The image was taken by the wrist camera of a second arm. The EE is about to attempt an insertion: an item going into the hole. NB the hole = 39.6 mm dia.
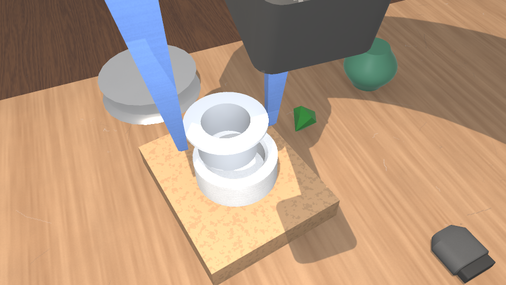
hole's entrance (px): (235, 153)
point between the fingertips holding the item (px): (227, 135)
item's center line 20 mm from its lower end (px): (226, 125)
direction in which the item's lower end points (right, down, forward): [0.01, 0.67, 0.74]
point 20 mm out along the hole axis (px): (233, 132)
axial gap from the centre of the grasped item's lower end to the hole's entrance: 7.3 mm
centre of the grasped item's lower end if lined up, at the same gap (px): (234, 145)
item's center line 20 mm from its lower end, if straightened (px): (225, 125)
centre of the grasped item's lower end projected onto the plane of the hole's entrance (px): (228, 154)

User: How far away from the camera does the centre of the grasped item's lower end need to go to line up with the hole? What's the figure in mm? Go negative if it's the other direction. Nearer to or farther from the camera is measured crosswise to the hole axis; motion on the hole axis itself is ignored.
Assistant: +1.0

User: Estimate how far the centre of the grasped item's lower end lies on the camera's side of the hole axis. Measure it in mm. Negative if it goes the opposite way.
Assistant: +1.0
